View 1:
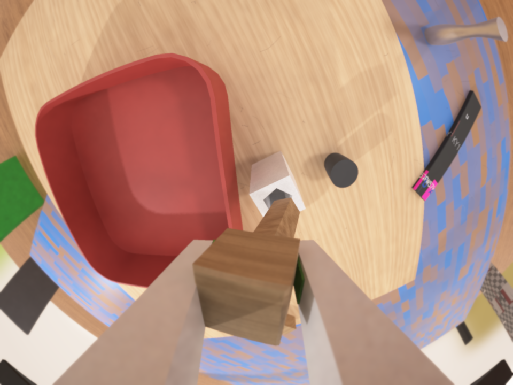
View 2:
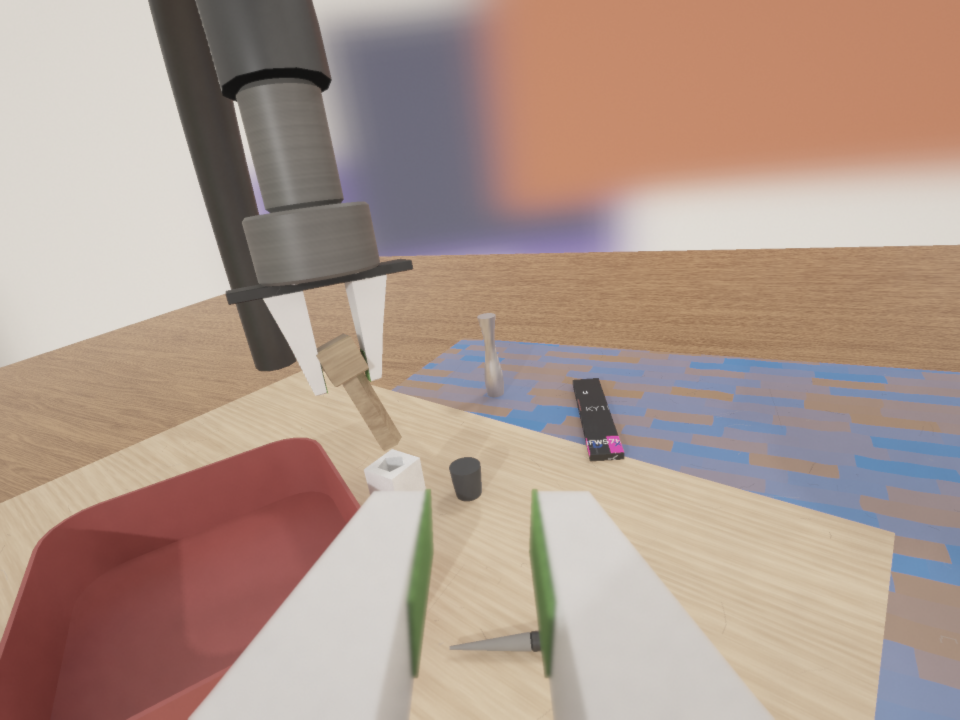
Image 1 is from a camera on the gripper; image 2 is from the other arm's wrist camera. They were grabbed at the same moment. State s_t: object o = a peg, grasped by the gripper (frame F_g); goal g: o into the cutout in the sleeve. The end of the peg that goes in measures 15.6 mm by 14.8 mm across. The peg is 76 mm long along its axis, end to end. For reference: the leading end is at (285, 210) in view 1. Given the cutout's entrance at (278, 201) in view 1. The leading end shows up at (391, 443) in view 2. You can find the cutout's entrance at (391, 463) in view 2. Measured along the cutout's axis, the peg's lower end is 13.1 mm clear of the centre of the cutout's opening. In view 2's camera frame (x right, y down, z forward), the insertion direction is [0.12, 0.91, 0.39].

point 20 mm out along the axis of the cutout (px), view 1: (281, 220)
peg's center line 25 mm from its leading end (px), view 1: (277, 228)
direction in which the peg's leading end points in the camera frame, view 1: [0.28, -0.24, 0.93]
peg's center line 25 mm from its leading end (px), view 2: (372, 412)
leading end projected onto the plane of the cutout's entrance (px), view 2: (394, 460)
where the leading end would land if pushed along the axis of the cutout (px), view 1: (283, 198)
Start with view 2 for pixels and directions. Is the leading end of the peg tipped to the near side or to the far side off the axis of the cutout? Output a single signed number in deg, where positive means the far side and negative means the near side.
-8
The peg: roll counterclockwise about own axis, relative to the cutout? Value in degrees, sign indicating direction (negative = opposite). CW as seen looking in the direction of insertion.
-28
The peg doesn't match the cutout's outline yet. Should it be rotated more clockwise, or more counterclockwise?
It should be rotated more counterclockwise.
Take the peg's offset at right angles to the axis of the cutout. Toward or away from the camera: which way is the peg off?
Away from the camera
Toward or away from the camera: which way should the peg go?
Toward the camera
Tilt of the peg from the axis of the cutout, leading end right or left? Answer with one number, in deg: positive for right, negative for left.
17
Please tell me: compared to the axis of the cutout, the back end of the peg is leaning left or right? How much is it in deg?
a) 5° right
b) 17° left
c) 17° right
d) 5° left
b
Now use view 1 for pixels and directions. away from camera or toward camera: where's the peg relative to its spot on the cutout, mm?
toward camera, 1.4 mm
